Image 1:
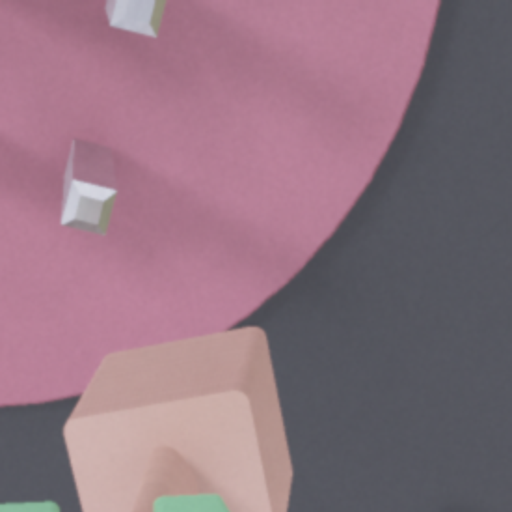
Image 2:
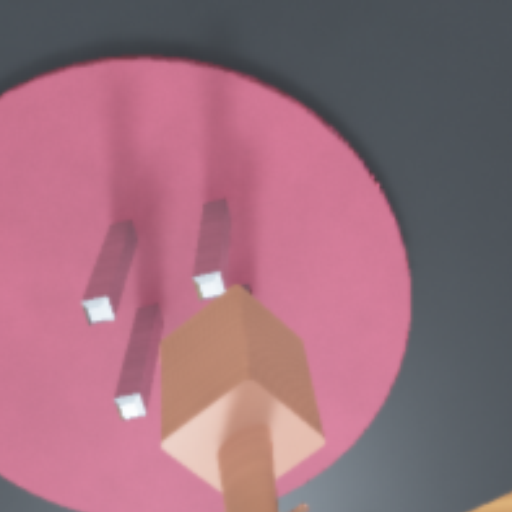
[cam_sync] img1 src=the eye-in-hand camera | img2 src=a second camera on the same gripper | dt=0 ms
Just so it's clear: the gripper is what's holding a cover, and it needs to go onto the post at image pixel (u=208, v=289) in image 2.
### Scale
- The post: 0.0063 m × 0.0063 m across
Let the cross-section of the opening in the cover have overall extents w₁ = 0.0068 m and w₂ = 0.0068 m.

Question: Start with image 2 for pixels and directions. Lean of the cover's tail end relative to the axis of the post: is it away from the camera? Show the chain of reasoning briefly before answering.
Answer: If it were straight, the cover would be seen about 31° from end-on
It's seen about 40° from end-on
Its tail end leans 40 - 31 = 9° away from the camera, so its leading end points toward the camera
Answer: yes
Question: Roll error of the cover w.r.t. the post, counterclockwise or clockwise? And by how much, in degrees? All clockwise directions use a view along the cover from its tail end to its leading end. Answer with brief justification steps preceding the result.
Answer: Across its leading end, its midline runs from x=193, y=372 to x=272, y=311
Matched to the post, that would run from x=181, y=355 to x=283, y=329
So it's rolled about 28° counterclockwise
Answer: counterclockwise, 28 deg
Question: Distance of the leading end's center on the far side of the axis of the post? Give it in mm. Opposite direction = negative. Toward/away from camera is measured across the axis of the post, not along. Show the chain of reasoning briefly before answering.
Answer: Leading end at x=232, y=342, post at x=208, y=289
Gap along the axis ≈ 49.8 mm
Pushed straight on, it lands at x=238, y=221
Its miss has a component of 70.1 px toward the camera
Scale that way ≈ 4.03 px/mm
Offset = 70.1 / 4.03 = 17.4 mm
Answer: -17.4
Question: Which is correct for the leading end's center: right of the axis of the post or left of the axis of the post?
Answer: right
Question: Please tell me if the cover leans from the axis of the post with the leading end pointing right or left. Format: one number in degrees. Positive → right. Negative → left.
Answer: -7
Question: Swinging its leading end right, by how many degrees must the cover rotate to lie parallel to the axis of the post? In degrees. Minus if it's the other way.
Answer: +7
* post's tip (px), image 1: x=89, y=209
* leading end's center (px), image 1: x=197, y=418
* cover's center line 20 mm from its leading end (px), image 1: x=175, y=482
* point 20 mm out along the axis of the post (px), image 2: x=203, y=336
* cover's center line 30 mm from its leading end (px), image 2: x=248, y=482
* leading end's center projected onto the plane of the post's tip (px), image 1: x=172, y=310
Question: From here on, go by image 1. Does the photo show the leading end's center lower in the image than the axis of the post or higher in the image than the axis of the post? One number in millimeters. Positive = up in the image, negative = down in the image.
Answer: -13.8
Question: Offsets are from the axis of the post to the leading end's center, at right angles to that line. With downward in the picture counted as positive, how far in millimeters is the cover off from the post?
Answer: +13.8 mm
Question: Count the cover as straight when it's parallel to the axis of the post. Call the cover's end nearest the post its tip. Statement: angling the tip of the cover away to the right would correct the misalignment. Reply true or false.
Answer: false
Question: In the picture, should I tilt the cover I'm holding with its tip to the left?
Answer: Yes
